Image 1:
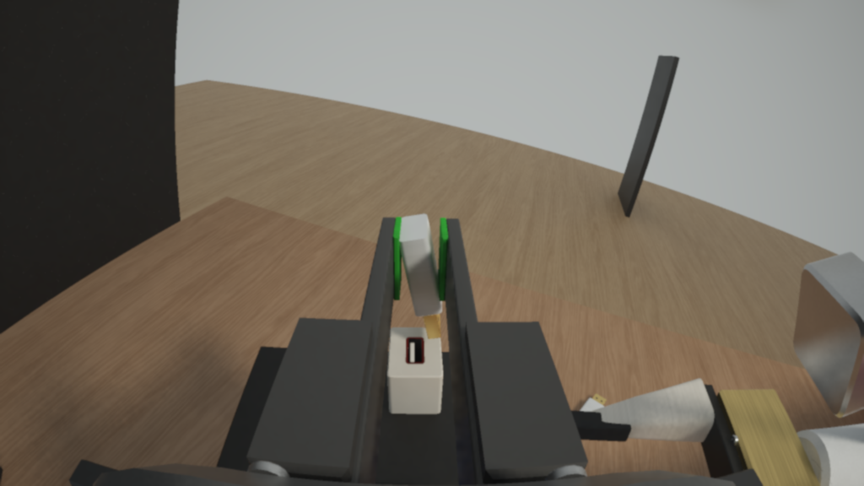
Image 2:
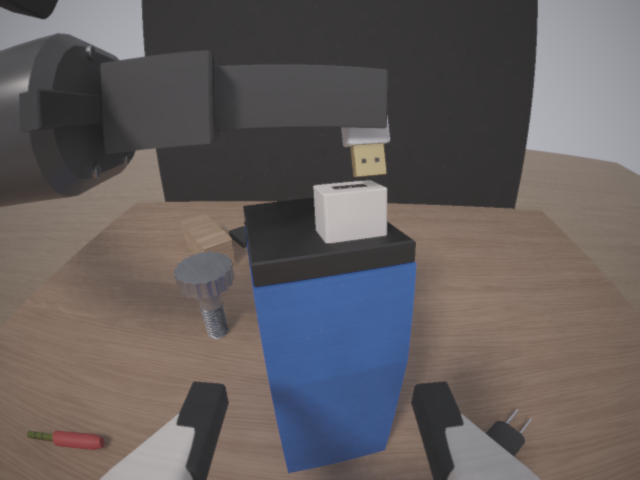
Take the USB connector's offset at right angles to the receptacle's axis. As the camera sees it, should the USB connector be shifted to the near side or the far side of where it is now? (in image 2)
the far side
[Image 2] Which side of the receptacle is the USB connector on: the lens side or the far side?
the lens side
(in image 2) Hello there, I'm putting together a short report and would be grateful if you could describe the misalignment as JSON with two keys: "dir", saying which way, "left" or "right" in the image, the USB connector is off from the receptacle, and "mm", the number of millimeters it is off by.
{"dir": "right", "mm": 8.1}
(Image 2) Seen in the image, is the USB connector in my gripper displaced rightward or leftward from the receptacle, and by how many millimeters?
Rightward, 8.1 mm
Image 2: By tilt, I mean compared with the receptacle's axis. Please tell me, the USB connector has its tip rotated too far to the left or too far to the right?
Too far to the right.
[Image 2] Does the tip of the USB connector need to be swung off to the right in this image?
No.
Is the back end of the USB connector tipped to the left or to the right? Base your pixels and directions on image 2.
left
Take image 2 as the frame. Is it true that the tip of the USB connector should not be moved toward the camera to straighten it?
Yes
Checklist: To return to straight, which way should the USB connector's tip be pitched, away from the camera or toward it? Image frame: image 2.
The tip should be pitched 10° away from the camera.
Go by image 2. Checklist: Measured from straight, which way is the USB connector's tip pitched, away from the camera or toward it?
The tip is pitched 10° toward the camera.
